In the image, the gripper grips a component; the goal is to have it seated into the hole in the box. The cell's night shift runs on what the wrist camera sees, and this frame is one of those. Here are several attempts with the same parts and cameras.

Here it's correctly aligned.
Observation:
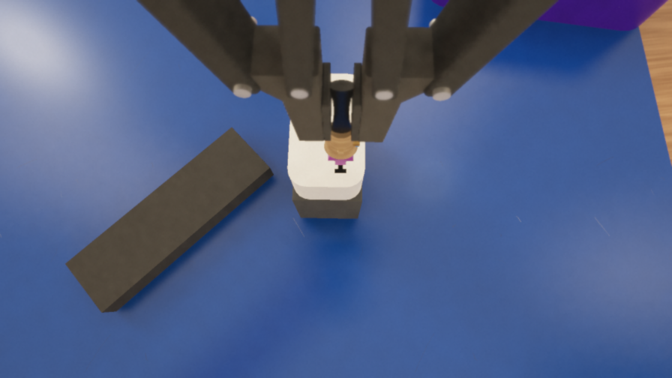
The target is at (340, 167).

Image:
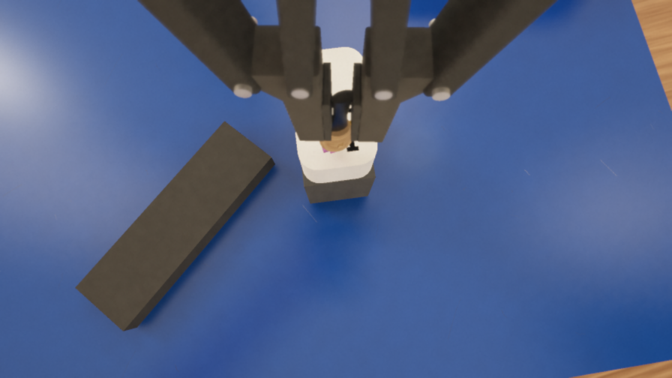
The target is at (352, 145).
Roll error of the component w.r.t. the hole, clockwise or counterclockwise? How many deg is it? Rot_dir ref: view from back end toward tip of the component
10 deg counterclockwise
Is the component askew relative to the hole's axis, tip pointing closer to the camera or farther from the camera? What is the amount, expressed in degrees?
5 deg farther

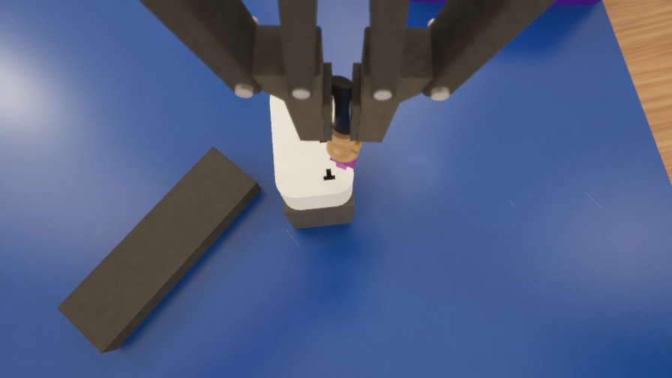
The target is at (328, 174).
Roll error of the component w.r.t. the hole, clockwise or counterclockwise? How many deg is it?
29 deg clockwise
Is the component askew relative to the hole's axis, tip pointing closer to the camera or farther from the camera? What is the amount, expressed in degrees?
2 deg closer

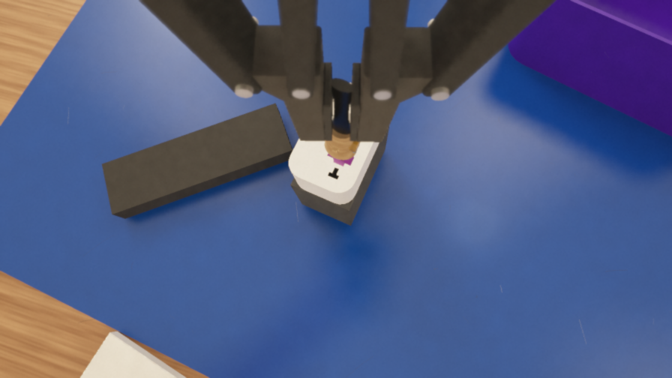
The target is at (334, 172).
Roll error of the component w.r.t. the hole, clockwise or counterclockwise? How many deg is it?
0 deg
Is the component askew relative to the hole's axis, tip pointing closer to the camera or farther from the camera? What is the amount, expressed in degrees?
1 deg farther

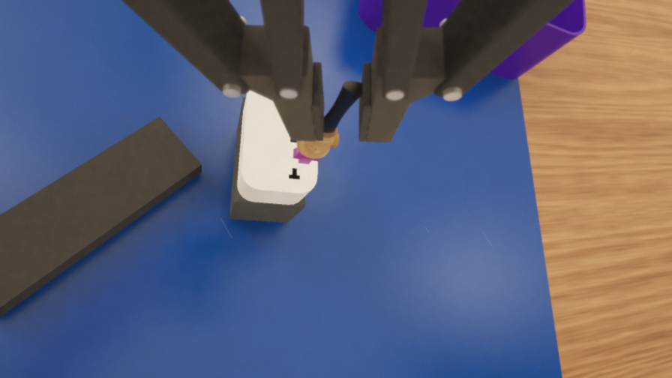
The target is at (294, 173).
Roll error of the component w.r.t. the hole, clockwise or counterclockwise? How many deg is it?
0 deg
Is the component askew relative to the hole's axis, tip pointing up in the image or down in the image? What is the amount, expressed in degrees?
0 deg

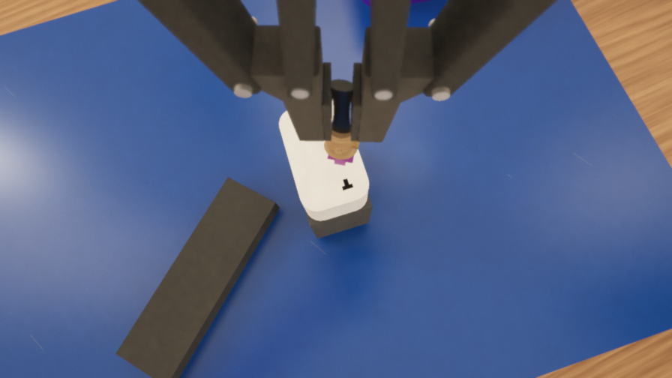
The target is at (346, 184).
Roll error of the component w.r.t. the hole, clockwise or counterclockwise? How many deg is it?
27 deg clockwise
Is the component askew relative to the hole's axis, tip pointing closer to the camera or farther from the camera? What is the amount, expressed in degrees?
1 deg farther

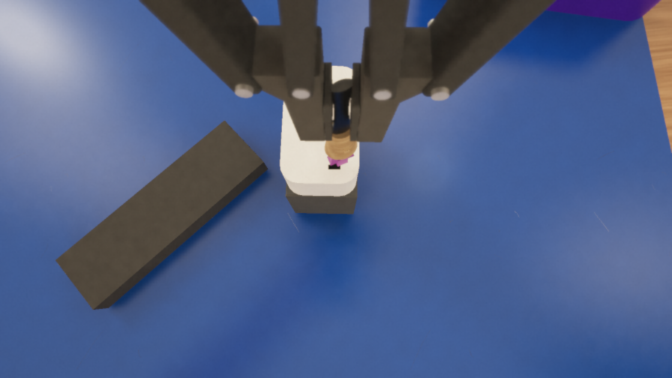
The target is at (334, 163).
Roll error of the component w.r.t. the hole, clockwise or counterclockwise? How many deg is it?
24 deg counterclockwise
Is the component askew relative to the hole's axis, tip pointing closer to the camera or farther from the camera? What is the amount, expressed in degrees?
1 deg closer
